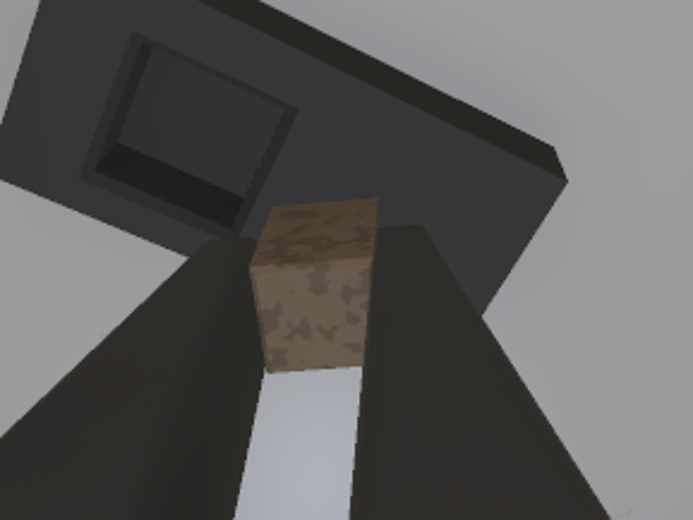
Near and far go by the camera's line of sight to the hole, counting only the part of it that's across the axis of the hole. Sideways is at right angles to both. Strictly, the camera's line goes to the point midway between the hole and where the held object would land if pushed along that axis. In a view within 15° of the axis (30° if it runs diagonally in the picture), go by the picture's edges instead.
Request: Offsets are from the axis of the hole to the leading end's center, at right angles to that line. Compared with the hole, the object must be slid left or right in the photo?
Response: Left

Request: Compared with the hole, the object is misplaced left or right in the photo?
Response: Right

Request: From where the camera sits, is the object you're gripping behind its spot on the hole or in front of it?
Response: Behind

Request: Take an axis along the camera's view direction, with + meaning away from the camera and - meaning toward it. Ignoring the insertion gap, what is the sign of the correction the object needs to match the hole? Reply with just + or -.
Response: -

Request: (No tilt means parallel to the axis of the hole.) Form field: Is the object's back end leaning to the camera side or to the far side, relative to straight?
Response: The back end leans 4° to the camera side.

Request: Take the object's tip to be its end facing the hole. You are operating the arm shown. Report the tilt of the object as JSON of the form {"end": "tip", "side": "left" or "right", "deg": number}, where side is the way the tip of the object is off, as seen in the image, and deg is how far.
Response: {"end": "tip", "side": "right", "deg": 2}

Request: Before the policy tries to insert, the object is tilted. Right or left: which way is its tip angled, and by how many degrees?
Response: Right, 2 degrees

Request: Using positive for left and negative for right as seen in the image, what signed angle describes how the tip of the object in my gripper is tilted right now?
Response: -2°

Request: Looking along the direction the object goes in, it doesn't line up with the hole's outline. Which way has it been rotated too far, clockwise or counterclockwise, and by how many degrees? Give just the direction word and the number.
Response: counterclockwise 32

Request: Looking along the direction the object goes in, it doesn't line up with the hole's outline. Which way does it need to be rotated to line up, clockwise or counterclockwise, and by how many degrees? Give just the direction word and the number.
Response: clockwise 32

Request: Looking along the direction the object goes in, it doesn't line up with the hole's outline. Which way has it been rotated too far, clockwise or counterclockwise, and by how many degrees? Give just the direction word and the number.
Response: counterclockwise 32
